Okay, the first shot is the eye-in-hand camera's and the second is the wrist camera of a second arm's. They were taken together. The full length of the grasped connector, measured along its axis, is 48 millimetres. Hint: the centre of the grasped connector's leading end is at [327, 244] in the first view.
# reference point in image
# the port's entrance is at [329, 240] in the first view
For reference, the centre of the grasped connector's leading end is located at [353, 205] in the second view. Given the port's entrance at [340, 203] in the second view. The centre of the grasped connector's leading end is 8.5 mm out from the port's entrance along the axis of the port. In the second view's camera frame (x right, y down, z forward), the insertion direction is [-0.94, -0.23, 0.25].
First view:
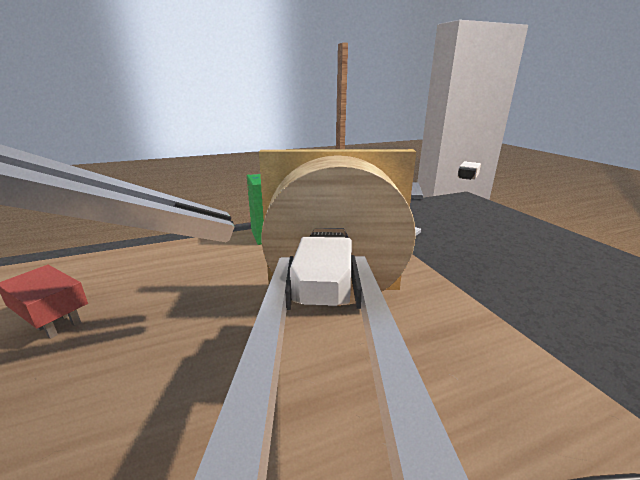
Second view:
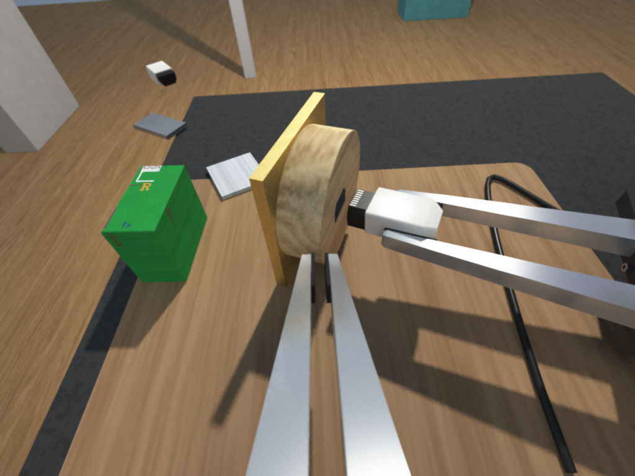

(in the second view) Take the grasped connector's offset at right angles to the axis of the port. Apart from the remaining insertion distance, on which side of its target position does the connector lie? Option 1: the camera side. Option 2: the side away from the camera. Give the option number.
1
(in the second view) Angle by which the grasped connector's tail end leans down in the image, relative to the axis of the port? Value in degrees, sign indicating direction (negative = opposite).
+1.7
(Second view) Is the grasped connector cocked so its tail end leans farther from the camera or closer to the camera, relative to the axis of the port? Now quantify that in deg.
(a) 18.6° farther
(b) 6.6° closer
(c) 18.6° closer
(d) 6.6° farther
b
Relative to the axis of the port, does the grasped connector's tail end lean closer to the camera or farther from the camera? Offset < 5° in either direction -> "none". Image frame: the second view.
Closer
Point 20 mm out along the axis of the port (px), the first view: [330, 258]
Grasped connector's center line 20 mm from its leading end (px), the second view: [386, 213]
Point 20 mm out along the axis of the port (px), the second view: [372, 210]
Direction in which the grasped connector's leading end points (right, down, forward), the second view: [-0.90, -0.26, 0.36]
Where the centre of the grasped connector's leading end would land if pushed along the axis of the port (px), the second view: [339, 202]
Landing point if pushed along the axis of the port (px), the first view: [327, 237]
